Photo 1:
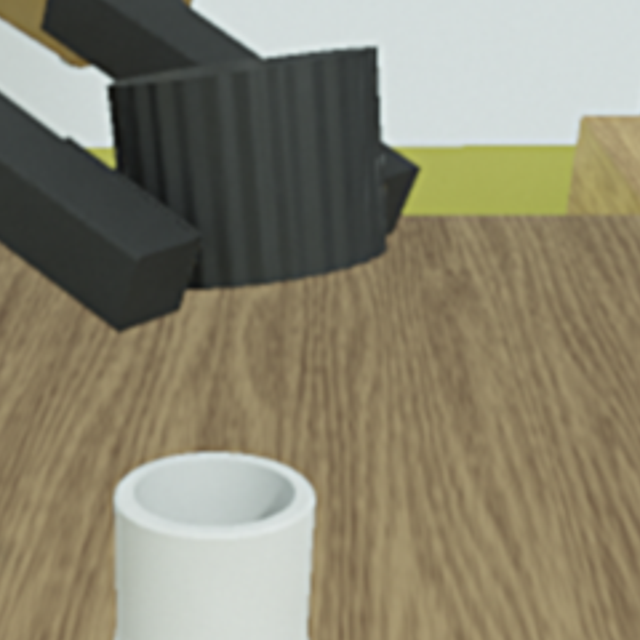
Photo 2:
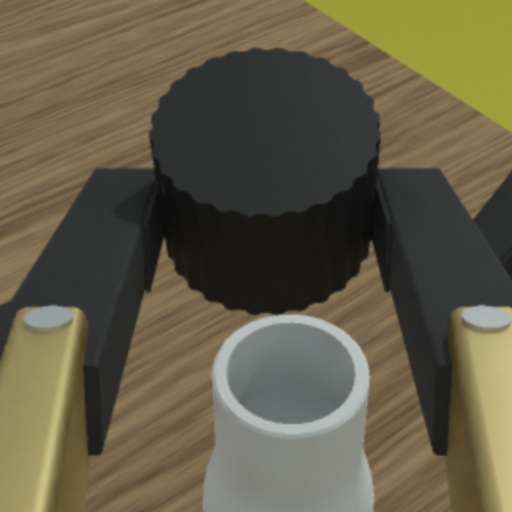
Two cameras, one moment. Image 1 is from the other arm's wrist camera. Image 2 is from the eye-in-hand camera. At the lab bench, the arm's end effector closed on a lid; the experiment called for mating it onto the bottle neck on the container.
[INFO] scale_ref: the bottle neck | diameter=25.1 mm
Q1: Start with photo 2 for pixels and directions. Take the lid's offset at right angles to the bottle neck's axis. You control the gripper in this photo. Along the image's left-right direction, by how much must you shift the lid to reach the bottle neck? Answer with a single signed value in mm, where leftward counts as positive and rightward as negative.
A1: -3.6 mm
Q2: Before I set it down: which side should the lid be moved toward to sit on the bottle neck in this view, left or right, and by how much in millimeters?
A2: Right, 3.6 millimeters
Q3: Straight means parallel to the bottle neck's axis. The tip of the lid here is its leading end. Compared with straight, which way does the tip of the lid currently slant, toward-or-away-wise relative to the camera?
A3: Away from the camera
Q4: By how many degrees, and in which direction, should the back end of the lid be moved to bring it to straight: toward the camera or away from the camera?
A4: 10°, away from the camera
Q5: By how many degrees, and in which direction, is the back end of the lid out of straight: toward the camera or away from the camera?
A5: 10°, toward the camera
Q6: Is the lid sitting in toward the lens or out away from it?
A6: out
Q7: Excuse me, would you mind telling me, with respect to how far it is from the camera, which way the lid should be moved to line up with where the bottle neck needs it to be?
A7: Nearer the camera
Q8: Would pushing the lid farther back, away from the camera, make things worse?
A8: Yes
